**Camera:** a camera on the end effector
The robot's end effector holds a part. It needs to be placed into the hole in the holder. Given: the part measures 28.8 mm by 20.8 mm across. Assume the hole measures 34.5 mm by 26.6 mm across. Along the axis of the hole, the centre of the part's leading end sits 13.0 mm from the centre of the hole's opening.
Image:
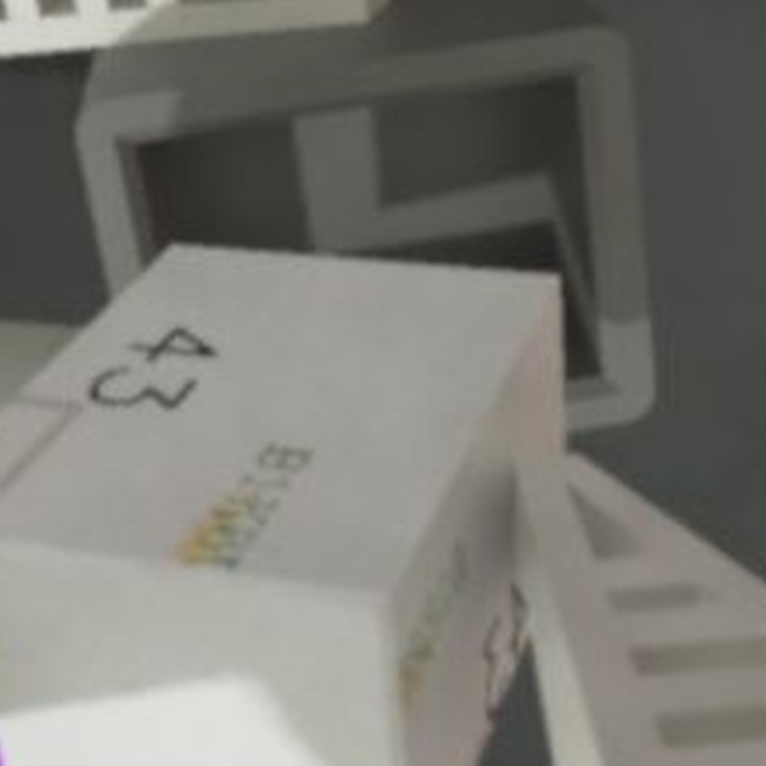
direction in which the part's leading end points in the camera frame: [0.30, -0.42, 0.86]
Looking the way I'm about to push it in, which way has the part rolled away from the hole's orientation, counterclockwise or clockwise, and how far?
Clockwise, 3.5°.
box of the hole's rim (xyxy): [133, 79, 606, 450]
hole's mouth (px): [381, 271]
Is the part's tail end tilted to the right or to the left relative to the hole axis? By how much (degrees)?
left, 24.5 degrees
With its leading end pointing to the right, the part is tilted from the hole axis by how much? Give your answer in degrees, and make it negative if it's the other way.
24.5
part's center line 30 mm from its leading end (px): [199, 644]
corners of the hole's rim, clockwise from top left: [133, 148], [580, 79], [606, 382], [195, 450]
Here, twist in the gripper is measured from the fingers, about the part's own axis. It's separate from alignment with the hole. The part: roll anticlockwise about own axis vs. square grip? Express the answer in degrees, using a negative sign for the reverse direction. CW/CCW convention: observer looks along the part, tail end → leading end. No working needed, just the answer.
0.3
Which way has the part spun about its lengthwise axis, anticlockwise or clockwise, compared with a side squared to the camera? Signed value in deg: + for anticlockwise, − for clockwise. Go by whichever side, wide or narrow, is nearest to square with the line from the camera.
33.2
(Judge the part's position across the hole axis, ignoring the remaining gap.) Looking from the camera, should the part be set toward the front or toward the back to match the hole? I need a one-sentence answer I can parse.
It should be set toward the front.
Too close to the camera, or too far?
Too far.
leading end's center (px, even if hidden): [373, 385]
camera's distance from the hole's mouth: 12.9 cm
